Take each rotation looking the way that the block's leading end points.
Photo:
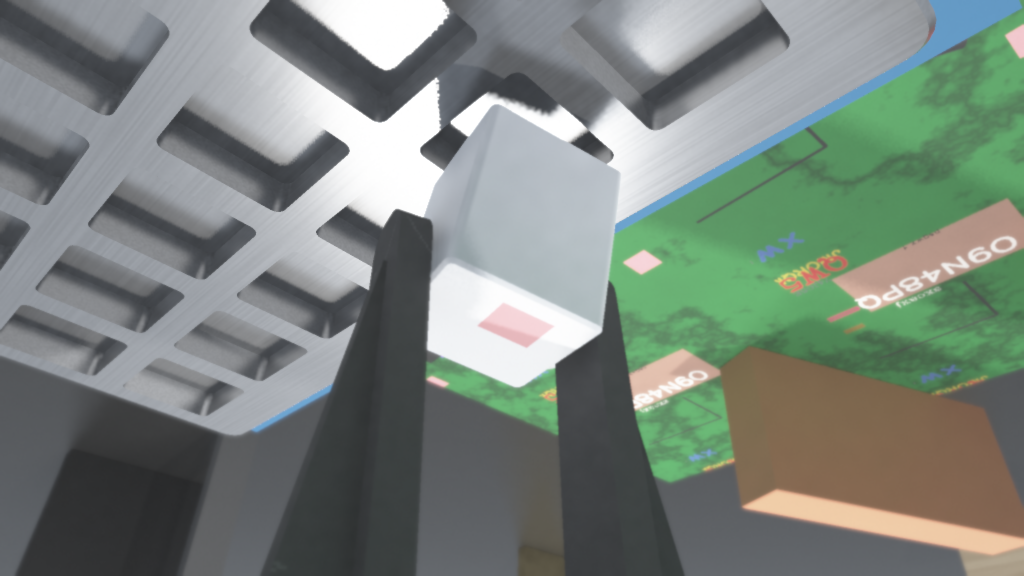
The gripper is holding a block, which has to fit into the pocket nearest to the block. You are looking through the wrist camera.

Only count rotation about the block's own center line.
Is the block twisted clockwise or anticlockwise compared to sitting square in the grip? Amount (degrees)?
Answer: anticlockwise, 0.5°
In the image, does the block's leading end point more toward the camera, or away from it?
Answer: away
